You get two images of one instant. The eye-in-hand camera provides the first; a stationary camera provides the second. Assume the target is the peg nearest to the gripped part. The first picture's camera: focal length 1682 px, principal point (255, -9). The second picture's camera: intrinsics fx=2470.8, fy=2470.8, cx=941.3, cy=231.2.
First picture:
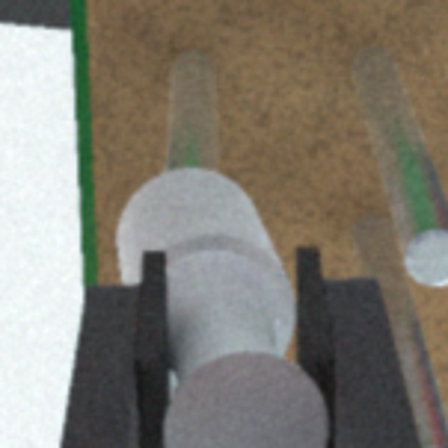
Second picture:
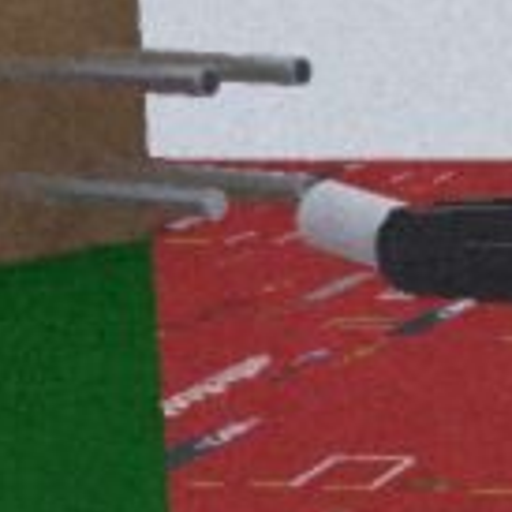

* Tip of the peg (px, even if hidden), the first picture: (190, 266)
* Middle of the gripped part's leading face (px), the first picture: (189, 237)
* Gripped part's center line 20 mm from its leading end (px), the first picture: (208, 303)
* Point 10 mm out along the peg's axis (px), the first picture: (189, 312)
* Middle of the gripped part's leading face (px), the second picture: (323, 214)
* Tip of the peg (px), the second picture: (309, 190)
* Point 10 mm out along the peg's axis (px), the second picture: (345, 193)
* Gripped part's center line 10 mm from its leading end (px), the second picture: (356, 224)
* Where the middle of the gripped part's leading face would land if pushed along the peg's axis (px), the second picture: (310, 212)
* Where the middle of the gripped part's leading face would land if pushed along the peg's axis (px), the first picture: (189, 221)
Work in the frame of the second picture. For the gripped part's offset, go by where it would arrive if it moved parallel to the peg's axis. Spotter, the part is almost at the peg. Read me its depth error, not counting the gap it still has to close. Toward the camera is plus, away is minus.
-0.9 mm
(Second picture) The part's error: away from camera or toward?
Away from the camera.
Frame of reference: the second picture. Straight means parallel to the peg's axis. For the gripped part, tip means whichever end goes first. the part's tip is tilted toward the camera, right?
no
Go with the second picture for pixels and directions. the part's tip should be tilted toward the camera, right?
yes
